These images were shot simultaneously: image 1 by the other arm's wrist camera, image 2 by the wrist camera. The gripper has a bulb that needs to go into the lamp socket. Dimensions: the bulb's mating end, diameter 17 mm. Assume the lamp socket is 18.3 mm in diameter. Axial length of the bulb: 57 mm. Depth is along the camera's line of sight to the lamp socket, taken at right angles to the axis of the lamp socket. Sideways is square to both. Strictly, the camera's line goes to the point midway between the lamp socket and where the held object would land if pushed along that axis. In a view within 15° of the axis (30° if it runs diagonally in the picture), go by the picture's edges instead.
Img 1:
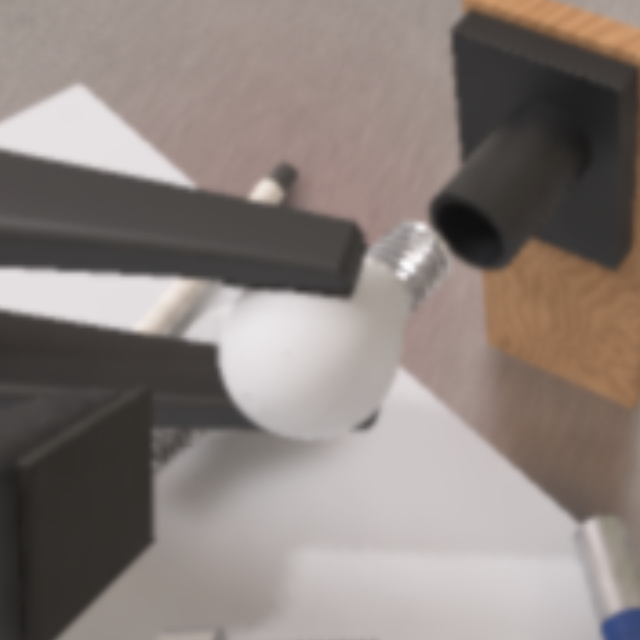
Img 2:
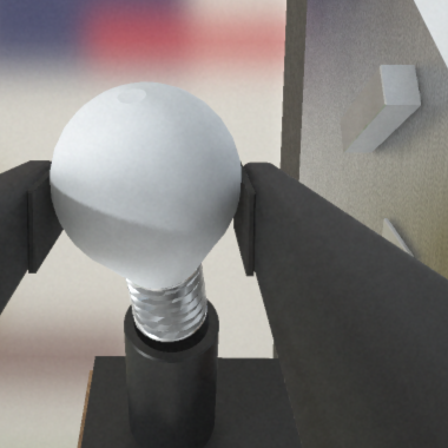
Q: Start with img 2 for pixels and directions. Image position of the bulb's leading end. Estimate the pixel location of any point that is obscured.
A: (171, 311)
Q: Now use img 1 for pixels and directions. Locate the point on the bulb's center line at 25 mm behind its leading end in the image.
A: (352, 312)
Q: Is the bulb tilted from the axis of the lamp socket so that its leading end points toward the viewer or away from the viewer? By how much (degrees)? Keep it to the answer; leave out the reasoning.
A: 5° away
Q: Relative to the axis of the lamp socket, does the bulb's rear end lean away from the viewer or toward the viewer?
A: Toward
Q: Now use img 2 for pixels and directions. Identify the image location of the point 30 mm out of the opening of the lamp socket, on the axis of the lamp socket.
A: (171, 222)
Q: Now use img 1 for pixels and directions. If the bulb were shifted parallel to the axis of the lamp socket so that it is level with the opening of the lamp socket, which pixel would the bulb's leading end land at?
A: (447, 224)
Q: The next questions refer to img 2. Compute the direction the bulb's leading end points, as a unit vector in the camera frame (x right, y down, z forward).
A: [0.12, 0.86, 0.49]
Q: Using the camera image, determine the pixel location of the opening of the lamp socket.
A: (171, 320)
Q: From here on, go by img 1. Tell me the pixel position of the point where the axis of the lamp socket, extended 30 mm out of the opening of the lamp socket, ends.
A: (394, 320)
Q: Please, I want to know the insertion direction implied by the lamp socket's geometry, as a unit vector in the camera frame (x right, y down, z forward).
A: [0.49, -0.62, 0.61]
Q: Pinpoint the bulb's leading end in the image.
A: (423, 251)
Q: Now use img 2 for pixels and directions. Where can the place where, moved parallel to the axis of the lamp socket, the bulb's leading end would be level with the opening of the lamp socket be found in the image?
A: (171, 341)
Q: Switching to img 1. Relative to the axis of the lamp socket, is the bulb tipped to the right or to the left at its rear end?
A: Left
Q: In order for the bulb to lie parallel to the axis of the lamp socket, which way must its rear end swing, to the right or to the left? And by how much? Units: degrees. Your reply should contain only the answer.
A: 6° right
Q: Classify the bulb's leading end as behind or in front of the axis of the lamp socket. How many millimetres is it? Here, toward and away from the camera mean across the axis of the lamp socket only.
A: 3.1 mm behind
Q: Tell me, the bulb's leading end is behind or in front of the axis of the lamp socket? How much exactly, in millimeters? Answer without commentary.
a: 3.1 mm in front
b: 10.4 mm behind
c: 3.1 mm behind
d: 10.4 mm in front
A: c
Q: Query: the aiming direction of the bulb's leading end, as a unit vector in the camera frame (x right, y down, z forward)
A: [0.53, -0.52, 0.68]
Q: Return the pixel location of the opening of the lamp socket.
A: (469, 233)
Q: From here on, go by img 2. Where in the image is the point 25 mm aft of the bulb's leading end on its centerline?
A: (155, 228)
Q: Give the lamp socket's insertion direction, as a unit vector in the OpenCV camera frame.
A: [0.00, 0.89, 0.45]
